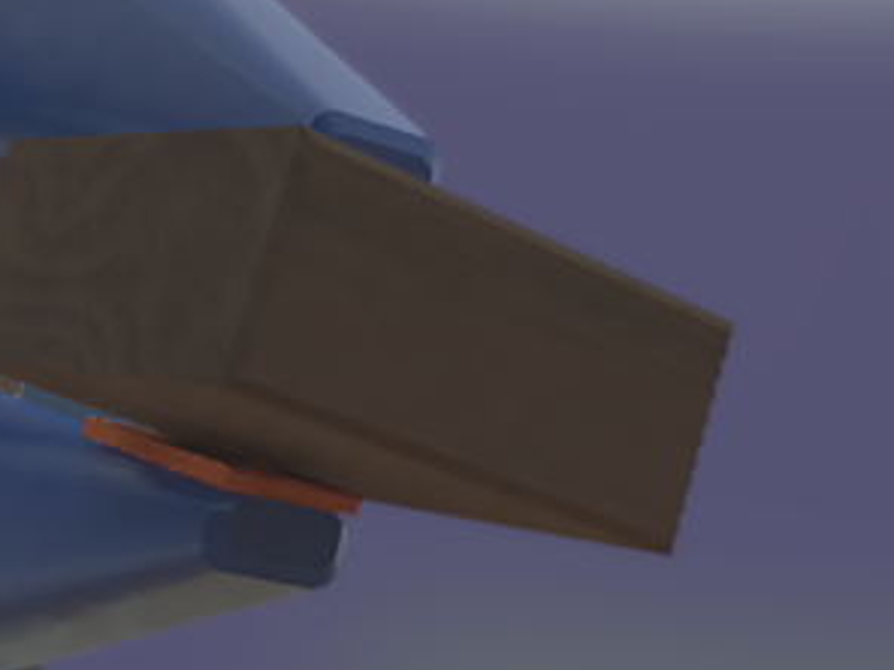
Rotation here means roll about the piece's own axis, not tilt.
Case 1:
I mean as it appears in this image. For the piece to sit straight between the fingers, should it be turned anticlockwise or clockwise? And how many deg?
6° anticlockwise
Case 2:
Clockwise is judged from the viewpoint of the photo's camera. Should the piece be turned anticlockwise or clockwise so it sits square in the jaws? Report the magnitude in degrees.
6° anticlockwise
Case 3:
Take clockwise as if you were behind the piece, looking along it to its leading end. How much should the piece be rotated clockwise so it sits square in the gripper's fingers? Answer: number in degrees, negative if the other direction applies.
6
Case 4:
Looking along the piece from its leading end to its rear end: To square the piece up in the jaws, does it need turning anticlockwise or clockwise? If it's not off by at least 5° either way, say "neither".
anticlockwise
